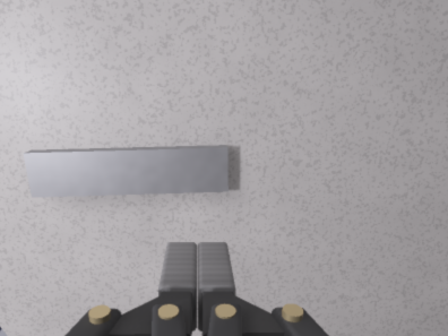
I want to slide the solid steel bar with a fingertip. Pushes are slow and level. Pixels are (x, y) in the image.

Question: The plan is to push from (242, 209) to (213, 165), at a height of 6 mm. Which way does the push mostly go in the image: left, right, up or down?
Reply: up

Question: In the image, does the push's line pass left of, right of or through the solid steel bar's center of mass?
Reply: Right of it

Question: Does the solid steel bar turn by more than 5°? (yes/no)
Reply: yes
